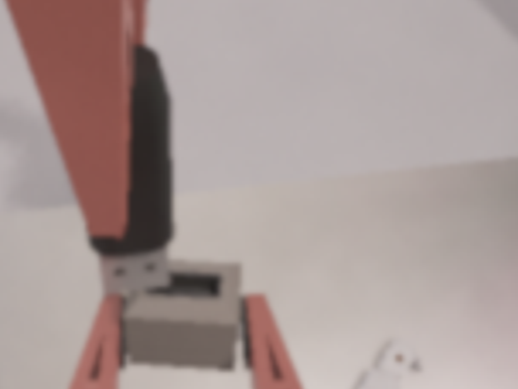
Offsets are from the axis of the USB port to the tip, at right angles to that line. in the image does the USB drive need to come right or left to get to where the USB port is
right
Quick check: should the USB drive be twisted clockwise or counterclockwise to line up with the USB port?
clockwise
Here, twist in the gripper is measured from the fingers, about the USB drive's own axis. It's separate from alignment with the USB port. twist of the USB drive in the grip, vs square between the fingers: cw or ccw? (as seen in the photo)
ccw
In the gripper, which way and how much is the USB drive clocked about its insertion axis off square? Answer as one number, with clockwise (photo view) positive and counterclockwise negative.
-15°
